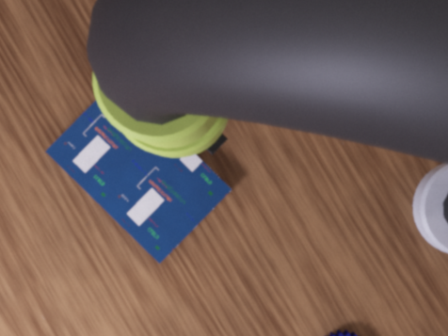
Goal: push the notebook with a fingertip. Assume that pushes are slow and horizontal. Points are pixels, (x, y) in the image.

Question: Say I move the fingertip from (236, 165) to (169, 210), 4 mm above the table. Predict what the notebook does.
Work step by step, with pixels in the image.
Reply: In the image, it goes mostly left.
The center of mass is at (139, 170).
The push's line passes below the center of mass.
Pushing left, below the center of mass, turns it clockwise.
Answer: It slides, and turns clockwise by about 30° (seen from above).
